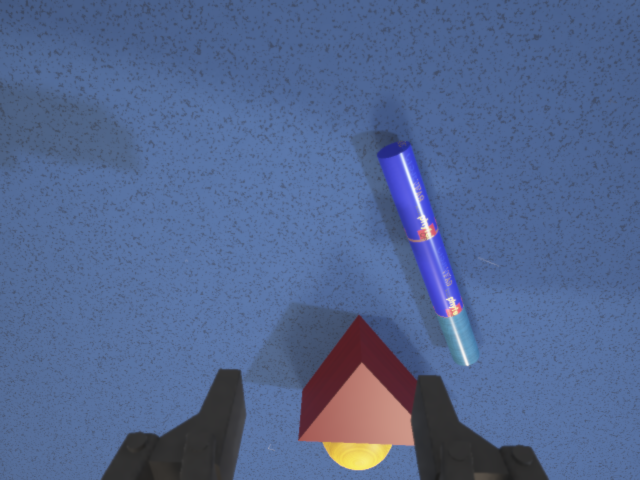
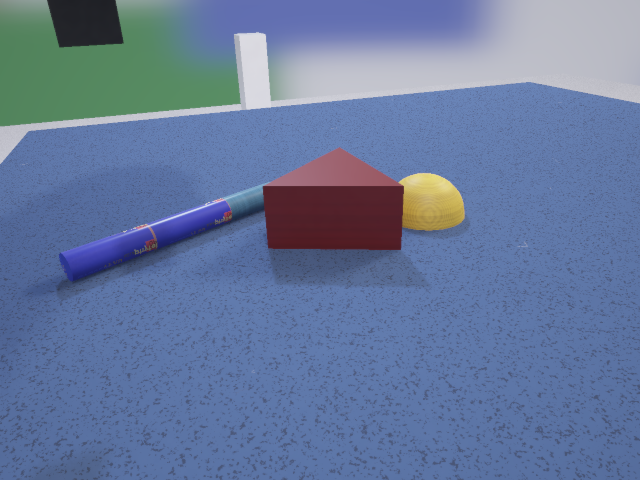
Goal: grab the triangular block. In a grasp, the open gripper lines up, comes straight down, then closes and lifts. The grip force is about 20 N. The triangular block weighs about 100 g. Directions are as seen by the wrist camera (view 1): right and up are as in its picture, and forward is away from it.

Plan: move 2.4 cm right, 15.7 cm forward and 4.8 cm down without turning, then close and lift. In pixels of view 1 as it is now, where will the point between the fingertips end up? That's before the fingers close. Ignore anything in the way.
(362, 387)

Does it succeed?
No

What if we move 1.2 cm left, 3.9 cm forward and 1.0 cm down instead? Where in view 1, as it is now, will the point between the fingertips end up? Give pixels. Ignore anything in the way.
(294, 388)

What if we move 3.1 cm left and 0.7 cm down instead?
(223, 418)

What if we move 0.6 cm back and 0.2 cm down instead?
(328, 409)

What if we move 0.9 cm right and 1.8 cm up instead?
(358, 334)

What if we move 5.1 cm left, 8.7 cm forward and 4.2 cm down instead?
(221, 420)

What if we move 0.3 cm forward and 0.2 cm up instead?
(328, 387)

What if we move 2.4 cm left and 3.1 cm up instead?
(247, 292)
